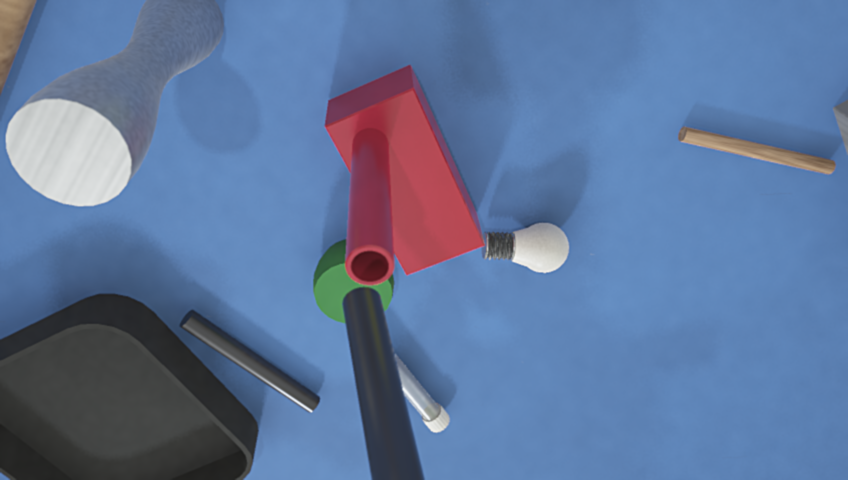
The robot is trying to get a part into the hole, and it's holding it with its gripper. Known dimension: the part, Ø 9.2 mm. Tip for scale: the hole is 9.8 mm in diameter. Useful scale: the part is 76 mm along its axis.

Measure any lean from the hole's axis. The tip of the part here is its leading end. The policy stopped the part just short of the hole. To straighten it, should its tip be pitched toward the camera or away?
Its tip should be pitched away from the camera.
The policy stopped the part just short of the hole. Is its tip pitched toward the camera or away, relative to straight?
Its tip is pitched toward the camera.
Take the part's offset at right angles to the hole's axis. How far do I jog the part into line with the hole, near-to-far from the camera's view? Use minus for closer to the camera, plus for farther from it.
+1.7 mm
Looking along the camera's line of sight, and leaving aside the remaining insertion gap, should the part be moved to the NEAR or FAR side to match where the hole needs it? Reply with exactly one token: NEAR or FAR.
FAR
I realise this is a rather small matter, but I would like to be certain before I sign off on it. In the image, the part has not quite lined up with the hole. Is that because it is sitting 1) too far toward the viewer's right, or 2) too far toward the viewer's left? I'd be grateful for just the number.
2
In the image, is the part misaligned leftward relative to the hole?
Yes
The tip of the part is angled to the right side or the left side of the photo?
It is angled to the left side.
